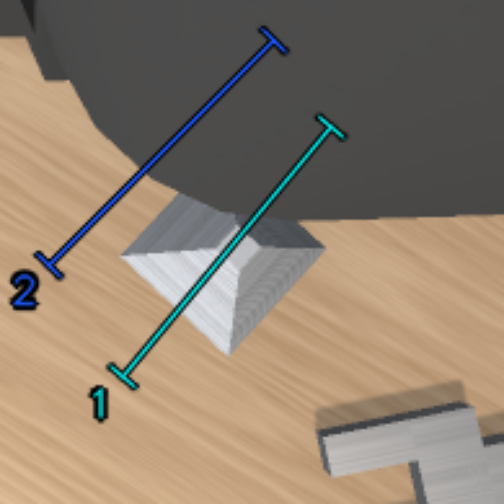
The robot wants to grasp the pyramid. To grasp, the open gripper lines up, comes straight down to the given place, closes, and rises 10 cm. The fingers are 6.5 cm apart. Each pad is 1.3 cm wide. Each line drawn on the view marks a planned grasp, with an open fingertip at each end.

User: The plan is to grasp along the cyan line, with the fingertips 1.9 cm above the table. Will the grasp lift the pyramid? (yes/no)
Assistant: yes
